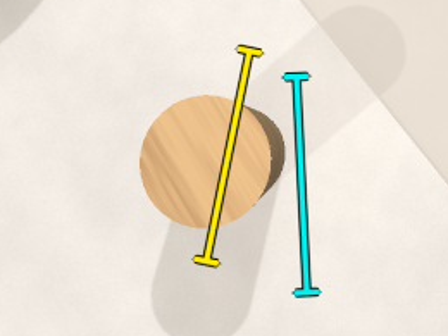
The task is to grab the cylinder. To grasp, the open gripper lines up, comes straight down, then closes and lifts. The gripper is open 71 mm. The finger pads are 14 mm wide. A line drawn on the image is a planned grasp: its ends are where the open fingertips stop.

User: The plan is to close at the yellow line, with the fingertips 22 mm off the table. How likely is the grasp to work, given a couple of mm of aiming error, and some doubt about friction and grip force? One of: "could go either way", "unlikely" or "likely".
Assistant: likely
